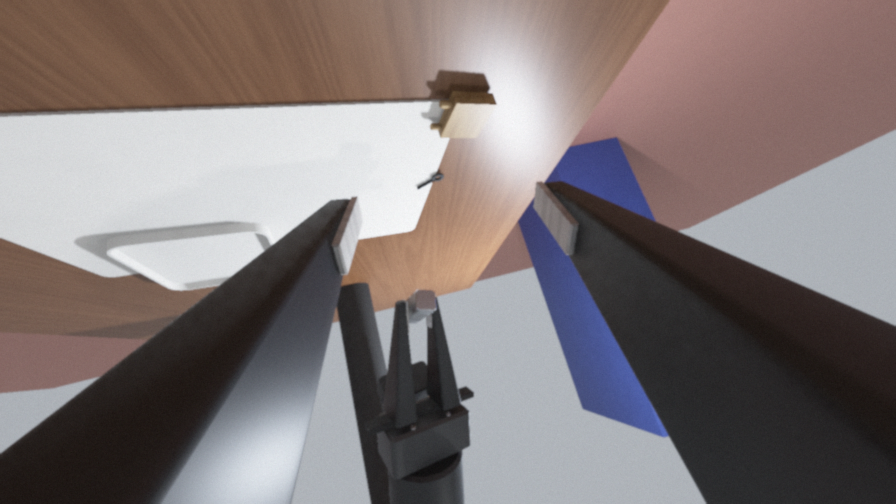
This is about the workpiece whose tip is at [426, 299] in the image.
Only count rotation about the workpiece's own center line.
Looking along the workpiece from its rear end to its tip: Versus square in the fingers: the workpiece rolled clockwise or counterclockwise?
Counterclockwise
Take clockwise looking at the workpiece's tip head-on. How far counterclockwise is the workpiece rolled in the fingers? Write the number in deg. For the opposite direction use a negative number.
-12
